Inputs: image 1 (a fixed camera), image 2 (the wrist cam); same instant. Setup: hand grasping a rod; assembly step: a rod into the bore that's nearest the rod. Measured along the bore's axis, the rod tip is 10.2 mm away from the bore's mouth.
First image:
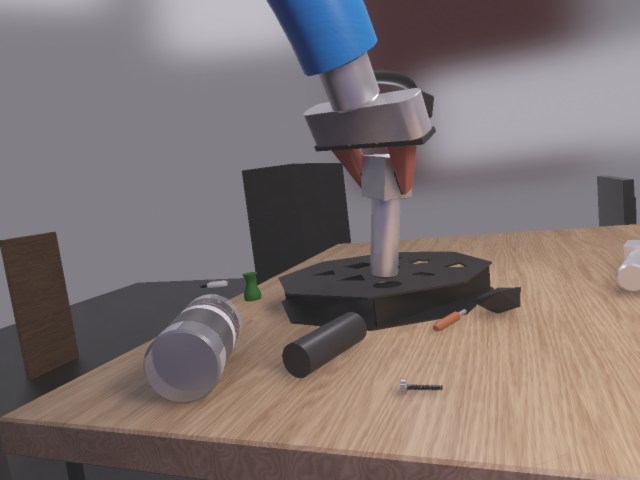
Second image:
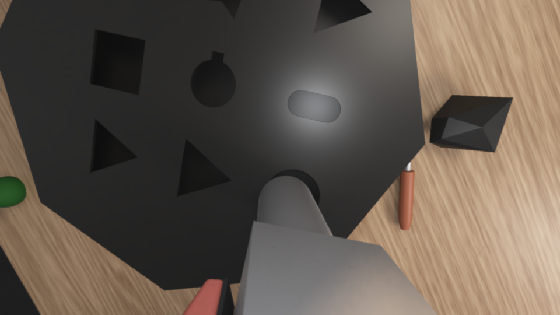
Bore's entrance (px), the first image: (387, 284)
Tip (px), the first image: (383, 274)
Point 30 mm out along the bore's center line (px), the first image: (384, 256)
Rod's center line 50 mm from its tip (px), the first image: (385, 228)
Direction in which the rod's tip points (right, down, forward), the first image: [0.00, 0.97, 0.24]
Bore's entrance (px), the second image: (292, 195)
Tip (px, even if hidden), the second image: (285, 200)
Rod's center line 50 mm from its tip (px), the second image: (293, 241)
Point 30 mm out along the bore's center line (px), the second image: (288, 213)
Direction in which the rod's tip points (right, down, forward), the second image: [-0.04, -0.17, 0.98]
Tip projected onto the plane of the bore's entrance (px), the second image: (286, 195)
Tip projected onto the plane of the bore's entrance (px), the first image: (384, 284)
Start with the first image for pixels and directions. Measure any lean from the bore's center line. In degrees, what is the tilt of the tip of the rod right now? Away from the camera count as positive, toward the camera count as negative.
+6°
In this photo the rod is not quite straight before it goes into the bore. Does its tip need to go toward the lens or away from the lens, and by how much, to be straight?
Toward the lens, 6°
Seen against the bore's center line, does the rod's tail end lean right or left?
Right
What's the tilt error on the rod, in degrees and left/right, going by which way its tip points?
7° left
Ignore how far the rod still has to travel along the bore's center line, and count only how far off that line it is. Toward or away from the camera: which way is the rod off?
Away from the camera
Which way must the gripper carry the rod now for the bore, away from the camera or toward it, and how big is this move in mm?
Toward the camera, 2 mm.
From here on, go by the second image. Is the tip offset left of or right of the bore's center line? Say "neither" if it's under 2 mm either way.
Left
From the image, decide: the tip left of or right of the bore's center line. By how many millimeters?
Left, 3 mm
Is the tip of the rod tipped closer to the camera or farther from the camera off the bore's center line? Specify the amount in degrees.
Farther, 2 deg
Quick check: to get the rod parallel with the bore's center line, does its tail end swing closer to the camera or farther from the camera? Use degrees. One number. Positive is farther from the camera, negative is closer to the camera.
2
